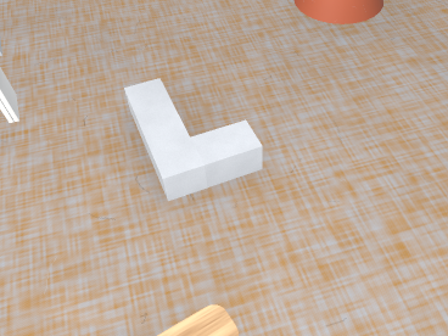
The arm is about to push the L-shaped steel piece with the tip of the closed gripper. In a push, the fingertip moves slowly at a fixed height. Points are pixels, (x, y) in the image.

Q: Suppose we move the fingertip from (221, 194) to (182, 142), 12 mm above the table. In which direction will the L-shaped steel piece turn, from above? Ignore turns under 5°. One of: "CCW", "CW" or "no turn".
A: no turn
